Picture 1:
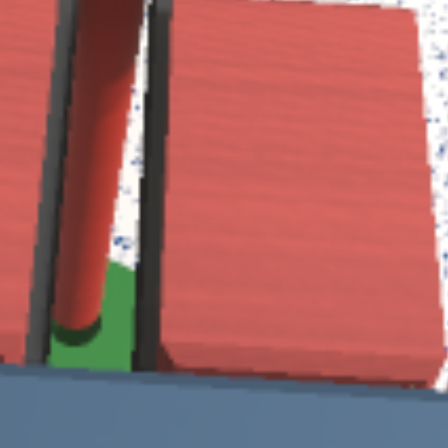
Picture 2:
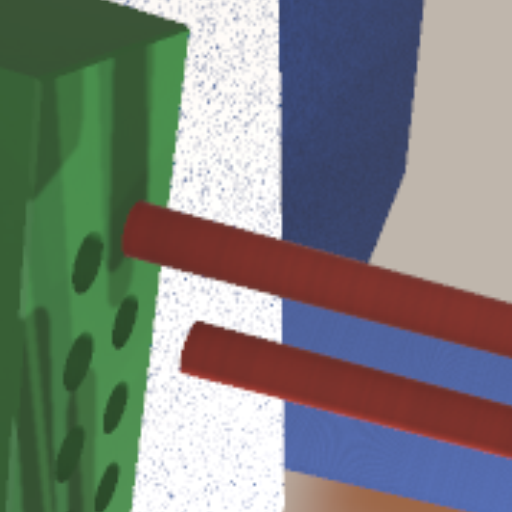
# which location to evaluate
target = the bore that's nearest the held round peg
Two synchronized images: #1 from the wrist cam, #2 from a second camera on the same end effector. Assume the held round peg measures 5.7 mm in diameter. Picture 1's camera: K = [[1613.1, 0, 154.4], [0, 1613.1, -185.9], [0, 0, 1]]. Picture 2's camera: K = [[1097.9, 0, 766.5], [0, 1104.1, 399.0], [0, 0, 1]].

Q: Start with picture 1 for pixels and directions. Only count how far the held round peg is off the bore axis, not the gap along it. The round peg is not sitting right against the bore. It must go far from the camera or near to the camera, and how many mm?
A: Far from the camera, by 1.2 mm.

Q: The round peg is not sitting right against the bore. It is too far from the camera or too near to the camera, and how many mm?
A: Too near to the camera, by 1.2 mm.

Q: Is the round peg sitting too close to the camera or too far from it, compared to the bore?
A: Too close

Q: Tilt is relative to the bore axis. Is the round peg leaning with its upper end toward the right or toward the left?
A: Its upper end is leaning toward the right.

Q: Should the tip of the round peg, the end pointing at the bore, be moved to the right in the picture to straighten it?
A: Yes
